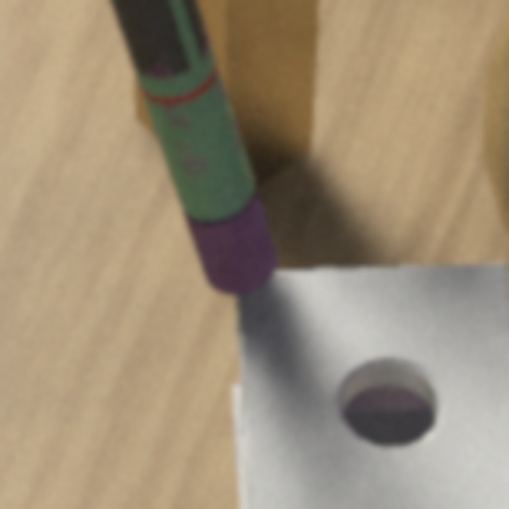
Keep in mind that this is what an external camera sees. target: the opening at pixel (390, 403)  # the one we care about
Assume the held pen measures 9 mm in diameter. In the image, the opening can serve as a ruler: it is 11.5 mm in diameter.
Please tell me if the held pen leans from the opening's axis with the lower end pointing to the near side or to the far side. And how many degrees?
Near side, 6 degrees
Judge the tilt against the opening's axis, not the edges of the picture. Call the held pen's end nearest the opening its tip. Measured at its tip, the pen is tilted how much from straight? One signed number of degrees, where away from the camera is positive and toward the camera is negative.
-6°
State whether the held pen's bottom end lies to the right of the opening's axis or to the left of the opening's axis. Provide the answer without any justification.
Left
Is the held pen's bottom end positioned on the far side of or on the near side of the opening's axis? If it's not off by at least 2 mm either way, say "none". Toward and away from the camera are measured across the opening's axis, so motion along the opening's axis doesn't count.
Far side
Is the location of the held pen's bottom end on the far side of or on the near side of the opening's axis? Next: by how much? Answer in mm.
Far side, 16.0 mm
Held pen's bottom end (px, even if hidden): (242, 272)
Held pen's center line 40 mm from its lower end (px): (162, 25)
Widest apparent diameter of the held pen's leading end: 58 px
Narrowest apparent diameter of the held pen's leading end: 42 px
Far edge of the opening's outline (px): (392, 362)
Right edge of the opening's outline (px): (439, 406)
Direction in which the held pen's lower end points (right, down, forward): [0.21, 0.58, 0.79]
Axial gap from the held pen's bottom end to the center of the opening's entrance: 2.0 mm
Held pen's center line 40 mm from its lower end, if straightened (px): (246, 52)
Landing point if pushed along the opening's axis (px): (242, 282)
